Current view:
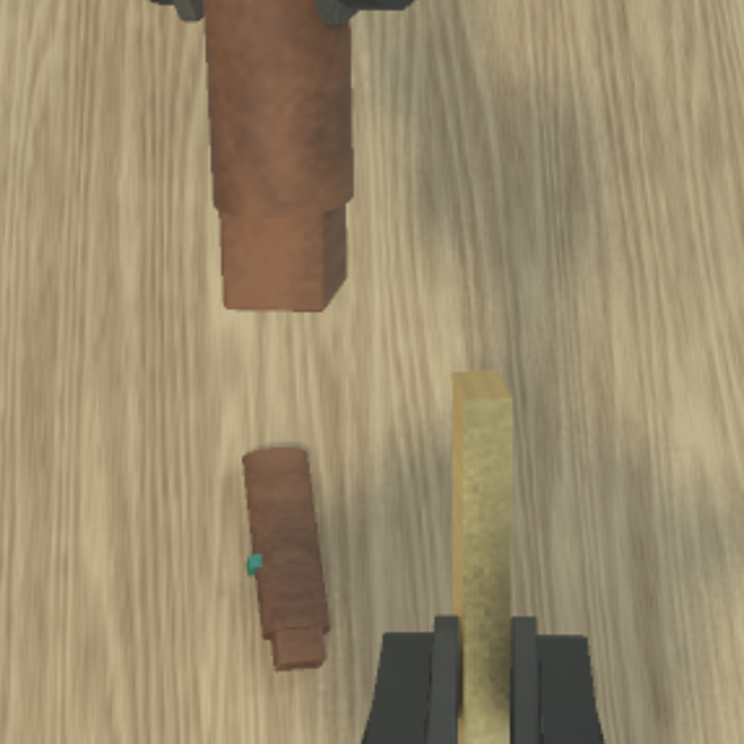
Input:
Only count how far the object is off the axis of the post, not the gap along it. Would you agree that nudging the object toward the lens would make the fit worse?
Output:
No
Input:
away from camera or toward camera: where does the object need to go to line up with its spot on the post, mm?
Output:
toward camera, 17.9 mm
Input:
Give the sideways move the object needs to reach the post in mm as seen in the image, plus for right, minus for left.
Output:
+17.6 mm
